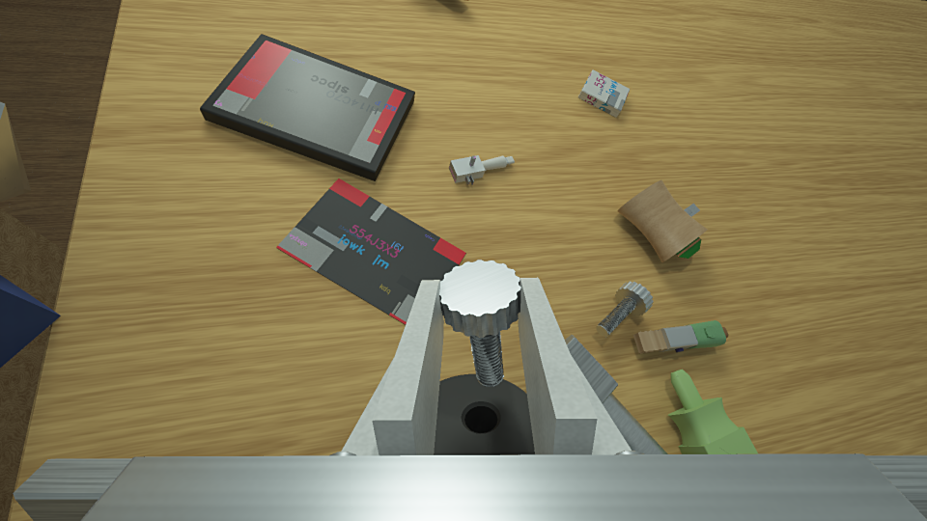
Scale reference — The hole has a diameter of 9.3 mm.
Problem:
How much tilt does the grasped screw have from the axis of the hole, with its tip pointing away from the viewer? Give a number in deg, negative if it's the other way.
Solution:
9
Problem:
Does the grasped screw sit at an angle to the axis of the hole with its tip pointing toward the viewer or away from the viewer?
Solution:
away
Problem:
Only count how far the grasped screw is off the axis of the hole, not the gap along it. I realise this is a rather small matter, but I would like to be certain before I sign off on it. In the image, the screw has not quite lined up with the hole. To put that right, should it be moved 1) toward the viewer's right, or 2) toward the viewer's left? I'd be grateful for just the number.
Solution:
2
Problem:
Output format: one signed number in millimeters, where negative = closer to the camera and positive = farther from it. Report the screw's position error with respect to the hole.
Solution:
5.5
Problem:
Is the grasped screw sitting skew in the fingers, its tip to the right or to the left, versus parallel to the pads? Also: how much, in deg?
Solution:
right, 4°
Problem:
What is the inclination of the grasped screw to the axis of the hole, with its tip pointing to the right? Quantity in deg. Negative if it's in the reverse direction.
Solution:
3
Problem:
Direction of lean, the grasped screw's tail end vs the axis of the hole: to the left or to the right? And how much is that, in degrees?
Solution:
left, 3°
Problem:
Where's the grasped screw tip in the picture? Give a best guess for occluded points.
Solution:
[490, 375]
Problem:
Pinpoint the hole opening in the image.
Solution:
[480, 416]
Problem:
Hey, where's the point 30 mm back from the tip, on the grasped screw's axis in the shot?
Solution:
[480, 298]
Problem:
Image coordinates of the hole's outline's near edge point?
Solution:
[481, 431]
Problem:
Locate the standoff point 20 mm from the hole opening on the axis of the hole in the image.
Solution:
[478, 364]
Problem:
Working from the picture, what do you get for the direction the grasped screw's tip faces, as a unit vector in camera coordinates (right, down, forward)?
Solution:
[0.12, 0.78, 0.61]
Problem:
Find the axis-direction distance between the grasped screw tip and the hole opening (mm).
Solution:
10.2 mm
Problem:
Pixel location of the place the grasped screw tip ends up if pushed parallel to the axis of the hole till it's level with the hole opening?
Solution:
[490, 401]
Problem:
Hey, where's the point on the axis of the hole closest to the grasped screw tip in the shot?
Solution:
[479, 391]
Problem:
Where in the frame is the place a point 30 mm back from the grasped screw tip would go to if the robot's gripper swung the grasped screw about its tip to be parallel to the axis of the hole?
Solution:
[486, 286]
